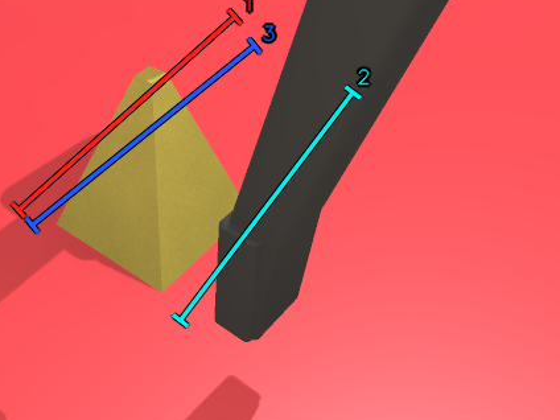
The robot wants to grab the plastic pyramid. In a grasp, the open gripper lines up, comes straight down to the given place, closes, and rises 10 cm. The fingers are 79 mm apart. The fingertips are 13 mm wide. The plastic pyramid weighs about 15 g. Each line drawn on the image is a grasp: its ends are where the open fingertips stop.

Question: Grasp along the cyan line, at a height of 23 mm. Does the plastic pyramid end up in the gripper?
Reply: No.
